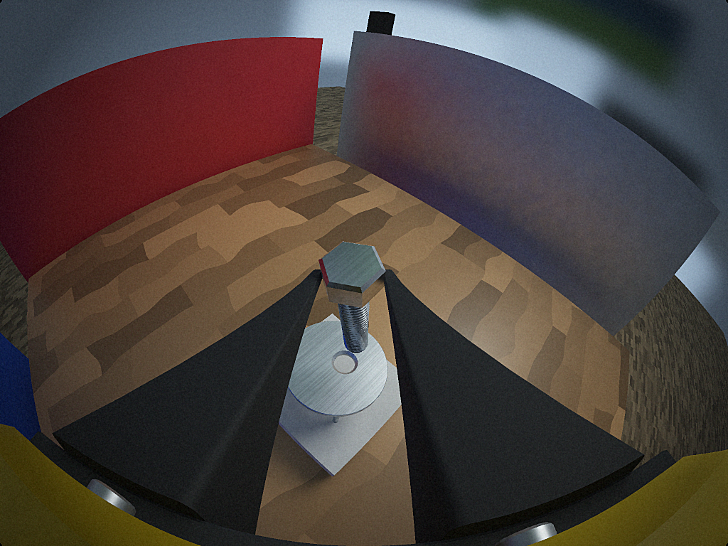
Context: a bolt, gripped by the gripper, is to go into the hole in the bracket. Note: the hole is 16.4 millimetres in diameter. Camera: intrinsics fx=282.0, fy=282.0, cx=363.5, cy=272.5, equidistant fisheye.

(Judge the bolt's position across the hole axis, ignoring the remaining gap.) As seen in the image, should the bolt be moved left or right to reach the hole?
Left

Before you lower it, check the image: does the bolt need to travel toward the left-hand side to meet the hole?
Yes

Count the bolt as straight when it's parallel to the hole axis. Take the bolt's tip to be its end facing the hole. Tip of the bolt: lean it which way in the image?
Left

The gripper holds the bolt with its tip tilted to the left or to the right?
The tip is tilted to the right.

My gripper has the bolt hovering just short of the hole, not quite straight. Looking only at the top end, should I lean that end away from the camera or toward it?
Away from the camera.

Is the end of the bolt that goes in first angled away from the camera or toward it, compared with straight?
away

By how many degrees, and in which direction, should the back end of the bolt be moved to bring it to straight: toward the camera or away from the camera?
8°, away from the camera
